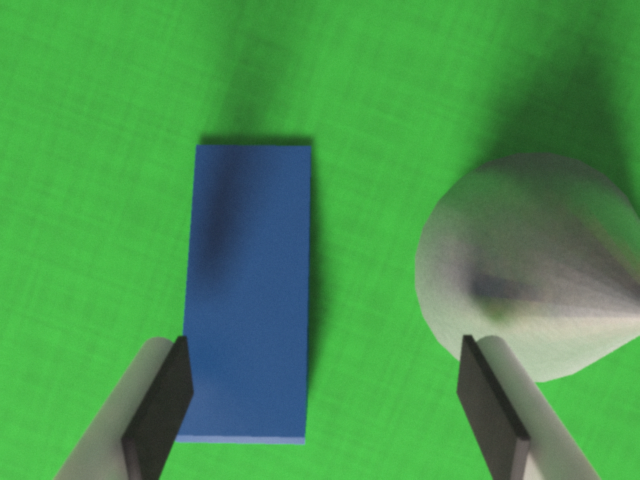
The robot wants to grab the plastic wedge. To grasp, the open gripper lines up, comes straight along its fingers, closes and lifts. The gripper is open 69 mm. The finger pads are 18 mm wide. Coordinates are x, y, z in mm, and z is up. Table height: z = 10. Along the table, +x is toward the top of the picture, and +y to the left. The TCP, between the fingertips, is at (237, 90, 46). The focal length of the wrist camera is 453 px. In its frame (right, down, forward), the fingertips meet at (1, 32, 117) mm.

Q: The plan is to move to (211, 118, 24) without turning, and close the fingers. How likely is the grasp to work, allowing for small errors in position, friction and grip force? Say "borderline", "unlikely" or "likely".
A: likely

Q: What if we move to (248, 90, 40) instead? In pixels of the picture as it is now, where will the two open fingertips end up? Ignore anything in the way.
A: (196, 315) and (452, 314)

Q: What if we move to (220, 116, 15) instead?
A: (141, 382) and (350, 381)

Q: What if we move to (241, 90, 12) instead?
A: (220, 317) and (428, 317)
